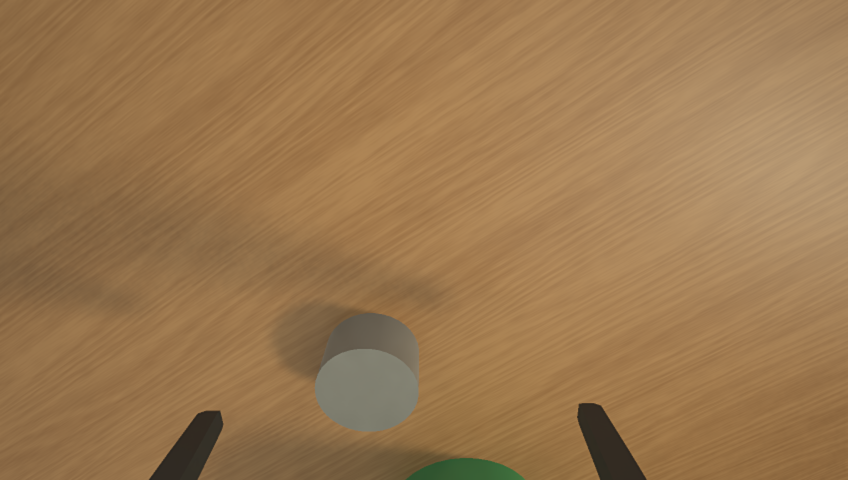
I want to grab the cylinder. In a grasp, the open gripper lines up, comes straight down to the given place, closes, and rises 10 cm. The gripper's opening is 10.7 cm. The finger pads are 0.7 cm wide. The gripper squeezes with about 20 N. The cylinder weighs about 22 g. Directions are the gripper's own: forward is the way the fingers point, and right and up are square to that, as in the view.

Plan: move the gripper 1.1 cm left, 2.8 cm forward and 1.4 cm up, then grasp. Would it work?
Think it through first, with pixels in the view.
Open fingertips: [214, 327] and [527, 320]
Their height above the table: 2.0 cm
Way in: clear.
Between the pads: nothing. They close 0.5 cm to the side of it.
Answer: No.

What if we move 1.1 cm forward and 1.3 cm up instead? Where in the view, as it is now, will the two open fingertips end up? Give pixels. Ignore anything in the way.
[227, 358] and [571, 351]
